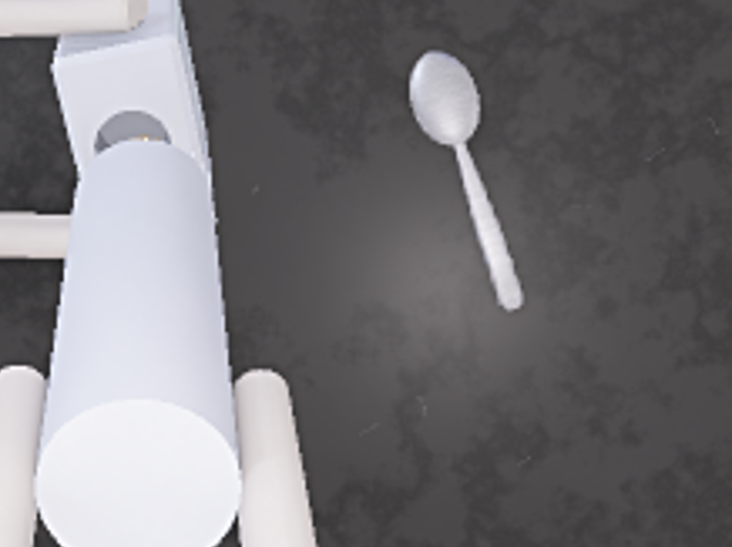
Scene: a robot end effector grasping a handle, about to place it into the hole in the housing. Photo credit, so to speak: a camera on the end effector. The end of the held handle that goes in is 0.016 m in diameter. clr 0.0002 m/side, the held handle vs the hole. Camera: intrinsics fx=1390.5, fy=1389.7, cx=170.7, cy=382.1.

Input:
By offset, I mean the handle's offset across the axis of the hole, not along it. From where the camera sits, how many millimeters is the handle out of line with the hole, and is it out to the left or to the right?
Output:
2 mm, to the right
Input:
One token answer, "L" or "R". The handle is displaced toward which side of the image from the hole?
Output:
R
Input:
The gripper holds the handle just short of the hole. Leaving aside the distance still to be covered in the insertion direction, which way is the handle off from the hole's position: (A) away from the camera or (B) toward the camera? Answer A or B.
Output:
A
